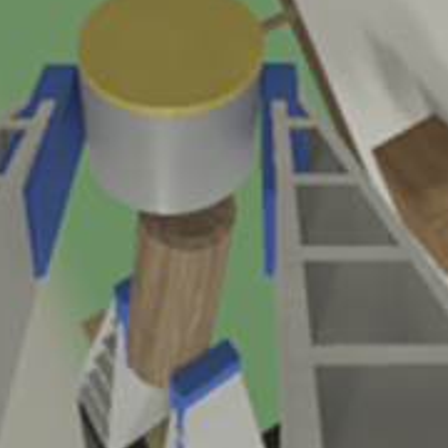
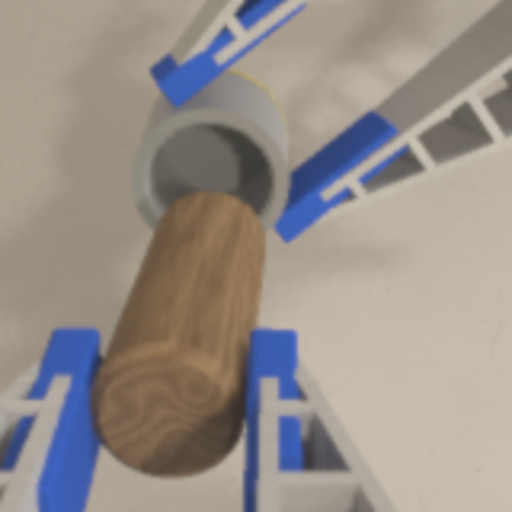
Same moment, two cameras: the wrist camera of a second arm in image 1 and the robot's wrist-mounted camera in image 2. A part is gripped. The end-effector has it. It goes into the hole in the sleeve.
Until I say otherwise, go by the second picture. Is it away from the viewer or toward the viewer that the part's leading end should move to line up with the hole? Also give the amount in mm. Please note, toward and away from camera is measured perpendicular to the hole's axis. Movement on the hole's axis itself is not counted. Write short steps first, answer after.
The second picture: tip at (211, 240), hole at (210, 183)
The first picture: tip at (188, 201), hole at (172, 142)
Let g be the gap along the axis, d the offset away from the second picture's camera, and s the offset to the right in the second picture
s ≈ 2.0 mm
In the second picture it looks 11.9 mm out along the axis: 0.4 g + 0.92 d - 0.01 s = 11.9
In the first picture it looks 13.9 mm out along the axis: 0.64 g - 0.49 d + 0.59 s = 13.9
Solving: g = 22.4 mm, d = 3.2 mm
Answer: toward, 3.2 mm
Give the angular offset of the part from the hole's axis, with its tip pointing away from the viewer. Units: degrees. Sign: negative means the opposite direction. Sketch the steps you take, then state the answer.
Tip at (211, 240)
50 mm back along its center line: (181, 354)
If it were straight, that would be at (194, 374)
The difference has a component of 17.7 px toward the viewer
At about 5.1 px/mm, that's 17.7 / 5.1 = 3.5 mm
Its tail end leans asin(3.5 / 50) = 4° that way, so its tip points away from the viewer
Answer: 4
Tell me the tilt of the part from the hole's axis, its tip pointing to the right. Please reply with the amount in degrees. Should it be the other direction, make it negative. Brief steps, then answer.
Tip at (211, 240)
50 mm back along its center line: (181, 354)
If it were straight, that would be at (194, 374)
The difference has a component of 15.0 px to the left
At about 6.05 px/mm, that's 15.0 / 6.05 = 2.5 mm
Its tail end leans asin(2.5 / 50) = 3° that way, so its tip points to the right
Answer: 3
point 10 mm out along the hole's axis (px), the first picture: (172, 170)
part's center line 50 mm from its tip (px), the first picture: (172, 314)
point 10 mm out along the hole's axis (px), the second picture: (207, 201)
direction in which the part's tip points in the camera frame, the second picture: [0.03, -0.33, 0.94]
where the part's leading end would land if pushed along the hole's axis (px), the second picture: (216, 197)
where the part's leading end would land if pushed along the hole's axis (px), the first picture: (189, 139)
